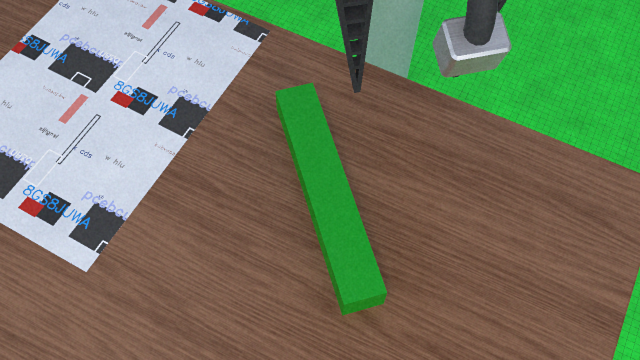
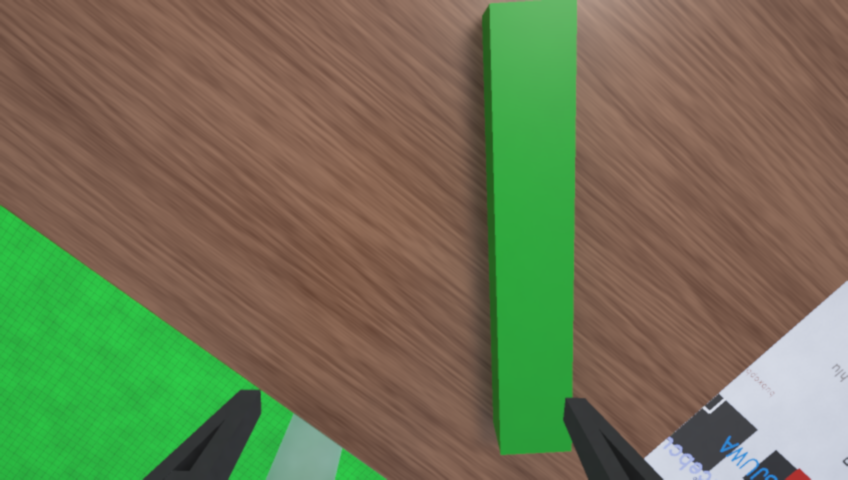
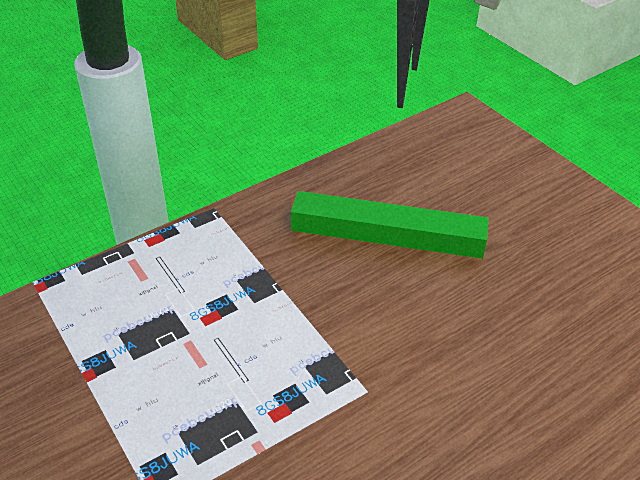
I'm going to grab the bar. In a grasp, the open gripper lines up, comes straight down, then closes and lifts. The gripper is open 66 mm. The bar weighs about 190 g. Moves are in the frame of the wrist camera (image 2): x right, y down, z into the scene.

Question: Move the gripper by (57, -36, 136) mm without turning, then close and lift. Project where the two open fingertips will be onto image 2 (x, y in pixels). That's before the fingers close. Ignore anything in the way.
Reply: (469, 237) and (607, 241)

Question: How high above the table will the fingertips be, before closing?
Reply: 15 mm

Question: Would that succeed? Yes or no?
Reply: Yes
